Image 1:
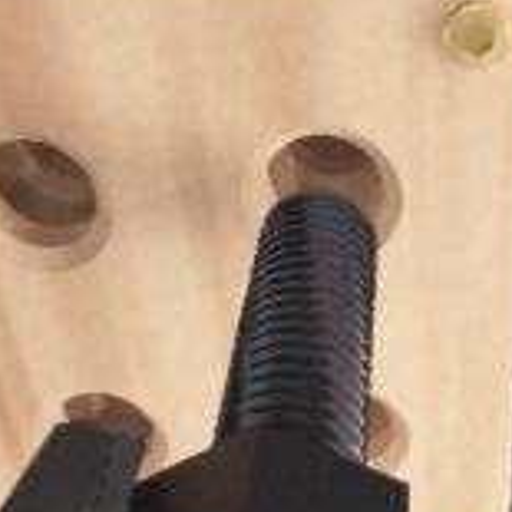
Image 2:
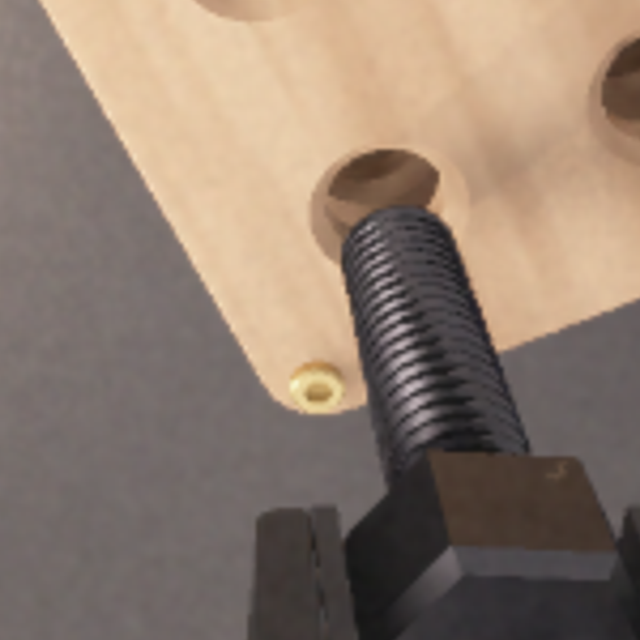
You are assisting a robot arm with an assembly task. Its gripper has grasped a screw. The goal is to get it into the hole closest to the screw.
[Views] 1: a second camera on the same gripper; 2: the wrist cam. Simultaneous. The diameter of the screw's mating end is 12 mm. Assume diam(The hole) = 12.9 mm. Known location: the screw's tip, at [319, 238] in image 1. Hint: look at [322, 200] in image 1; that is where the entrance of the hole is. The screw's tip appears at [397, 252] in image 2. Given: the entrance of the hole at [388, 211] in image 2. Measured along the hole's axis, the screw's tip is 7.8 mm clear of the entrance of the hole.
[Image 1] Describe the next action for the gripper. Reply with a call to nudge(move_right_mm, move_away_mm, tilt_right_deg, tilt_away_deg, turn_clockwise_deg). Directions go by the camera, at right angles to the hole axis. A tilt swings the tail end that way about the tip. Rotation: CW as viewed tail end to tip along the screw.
nudge(-0.3, 0.0, 0, 0, 0)
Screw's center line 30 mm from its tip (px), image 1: [291, 441]
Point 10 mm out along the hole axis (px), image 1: [314, 250]
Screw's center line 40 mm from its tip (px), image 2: [480, 549]
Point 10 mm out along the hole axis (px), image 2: [403, 263]
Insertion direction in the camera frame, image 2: [0.00, -0.45, 0.89]
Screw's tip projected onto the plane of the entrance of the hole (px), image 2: [386, 212]
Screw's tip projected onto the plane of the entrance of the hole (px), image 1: [325, 200]
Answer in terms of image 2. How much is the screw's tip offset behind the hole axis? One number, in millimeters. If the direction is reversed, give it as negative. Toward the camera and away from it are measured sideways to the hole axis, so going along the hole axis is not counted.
0
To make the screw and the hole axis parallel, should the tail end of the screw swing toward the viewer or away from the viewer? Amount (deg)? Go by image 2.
0 deg
